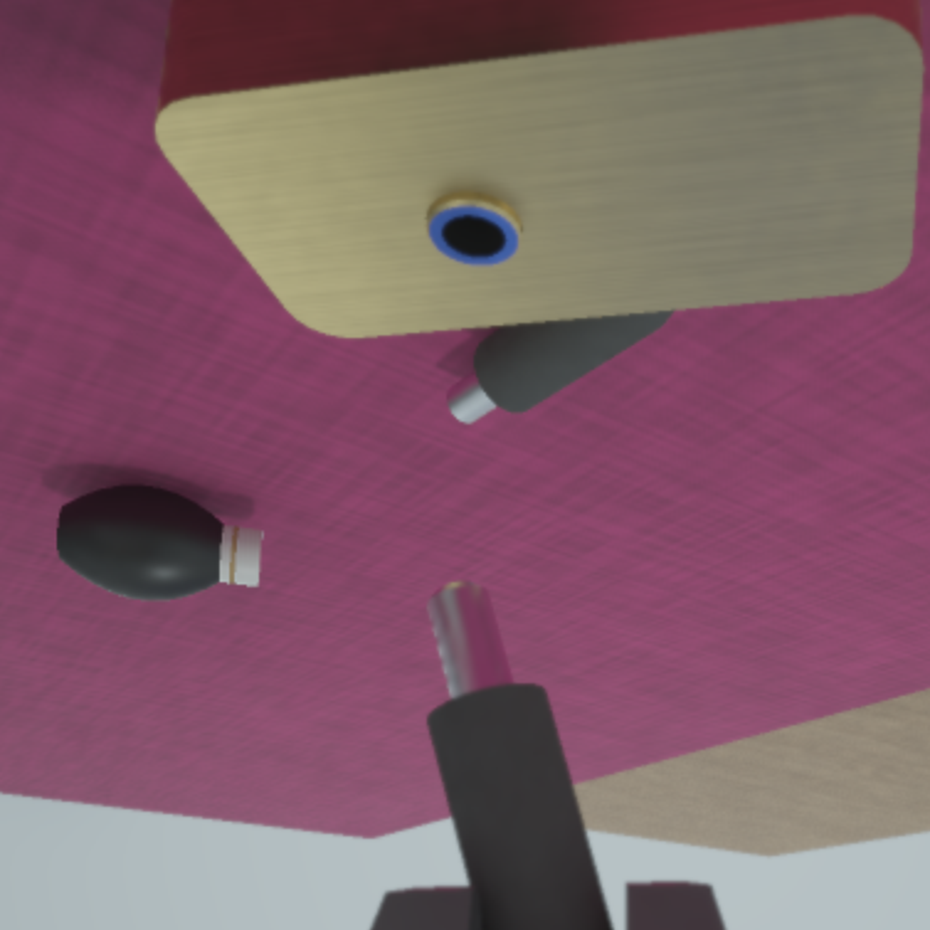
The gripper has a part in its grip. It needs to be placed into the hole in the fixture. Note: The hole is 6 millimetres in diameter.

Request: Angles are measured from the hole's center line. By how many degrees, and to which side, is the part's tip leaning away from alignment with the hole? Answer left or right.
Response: 16.7 degrees, left
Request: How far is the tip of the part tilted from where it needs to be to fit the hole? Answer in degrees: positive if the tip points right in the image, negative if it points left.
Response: -16.7°
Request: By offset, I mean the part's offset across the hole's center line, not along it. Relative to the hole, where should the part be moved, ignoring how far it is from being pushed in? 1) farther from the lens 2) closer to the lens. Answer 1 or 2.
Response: 2
